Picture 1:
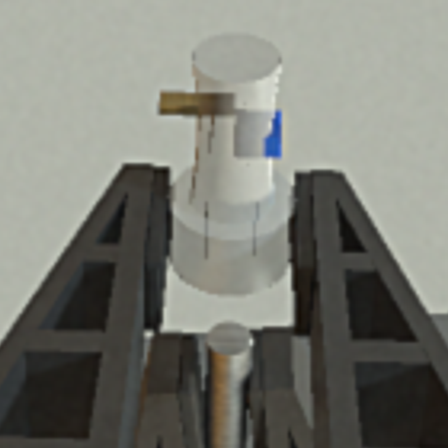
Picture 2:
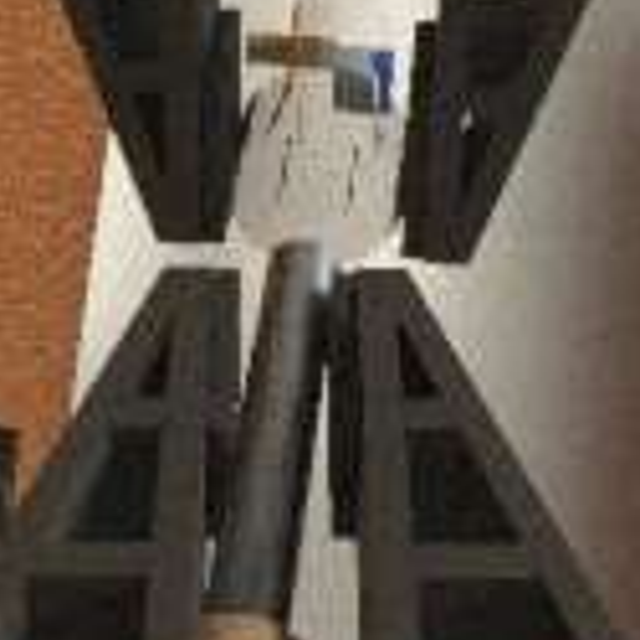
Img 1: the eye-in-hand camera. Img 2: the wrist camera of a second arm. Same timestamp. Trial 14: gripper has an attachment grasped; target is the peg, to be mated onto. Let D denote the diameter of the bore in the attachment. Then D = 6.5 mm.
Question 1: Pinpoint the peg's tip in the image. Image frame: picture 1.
[229, 338]
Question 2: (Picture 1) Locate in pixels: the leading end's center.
[229, 254]
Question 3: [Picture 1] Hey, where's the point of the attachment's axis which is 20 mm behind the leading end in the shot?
[234, 128]
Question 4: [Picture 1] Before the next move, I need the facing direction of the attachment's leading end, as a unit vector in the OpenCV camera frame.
[-0.03, 0.87, 0.49]
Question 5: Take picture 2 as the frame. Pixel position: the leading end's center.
[314, 197]
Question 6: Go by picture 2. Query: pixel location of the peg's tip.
[303, 268]
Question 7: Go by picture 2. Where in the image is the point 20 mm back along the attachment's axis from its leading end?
[334, 74]
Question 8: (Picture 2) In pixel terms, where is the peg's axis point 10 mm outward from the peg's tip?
[315, 195]
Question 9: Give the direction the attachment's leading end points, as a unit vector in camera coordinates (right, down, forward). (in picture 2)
[-0.09, 0.47, -0.88]
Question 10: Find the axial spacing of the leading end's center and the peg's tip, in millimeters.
12.6
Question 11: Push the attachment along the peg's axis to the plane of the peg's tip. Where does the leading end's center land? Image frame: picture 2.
[299, 288]
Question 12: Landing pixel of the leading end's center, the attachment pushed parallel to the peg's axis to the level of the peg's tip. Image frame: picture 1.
[227, 326]
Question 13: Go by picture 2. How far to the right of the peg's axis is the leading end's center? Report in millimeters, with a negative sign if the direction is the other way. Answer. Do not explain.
-0.1
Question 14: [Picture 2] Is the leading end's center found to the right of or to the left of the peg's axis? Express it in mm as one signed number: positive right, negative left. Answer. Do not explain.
-0.1
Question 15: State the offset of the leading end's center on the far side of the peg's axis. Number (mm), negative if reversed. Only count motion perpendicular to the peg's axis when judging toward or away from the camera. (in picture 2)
2.2
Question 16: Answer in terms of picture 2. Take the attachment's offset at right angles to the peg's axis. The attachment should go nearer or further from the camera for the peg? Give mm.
Nearer, 2.2 mm.
